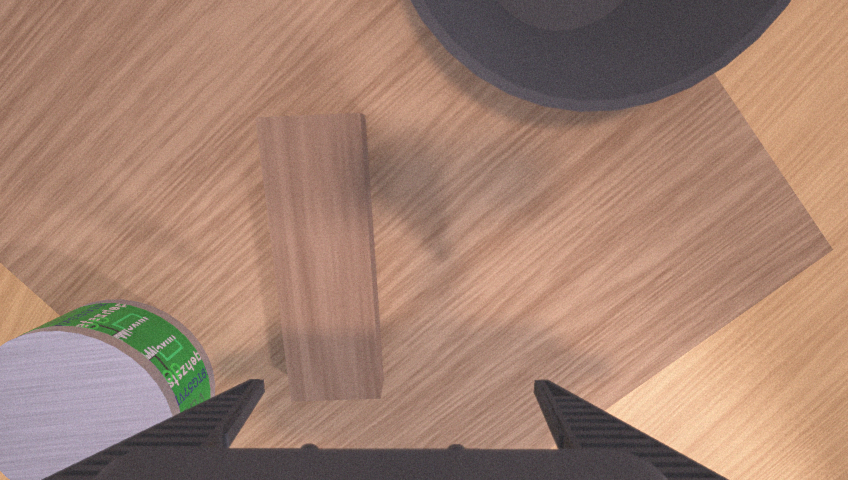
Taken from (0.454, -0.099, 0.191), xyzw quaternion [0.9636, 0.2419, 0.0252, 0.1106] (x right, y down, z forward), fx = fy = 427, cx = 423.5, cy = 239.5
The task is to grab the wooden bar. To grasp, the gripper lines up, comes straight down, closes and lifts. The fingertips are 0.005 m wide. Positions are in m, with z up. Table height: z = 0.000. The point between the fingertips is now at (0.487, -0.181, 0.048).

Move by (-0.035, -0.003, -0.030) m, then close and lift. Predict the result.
The fingers miss it, and close on air.

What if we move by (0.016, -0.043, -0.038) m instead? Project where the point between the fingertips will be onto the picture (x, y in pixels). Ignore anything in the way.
(392, 427)

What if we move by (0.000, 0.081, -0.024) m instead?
(499, 186)

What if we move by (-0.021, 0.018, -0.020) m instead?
(377, 301)

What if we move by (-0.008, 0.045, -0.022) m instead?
(435, 257)

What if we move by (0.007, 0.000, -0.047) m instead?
(418, 337)

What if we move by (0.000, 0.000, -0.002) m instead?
(399, 382)
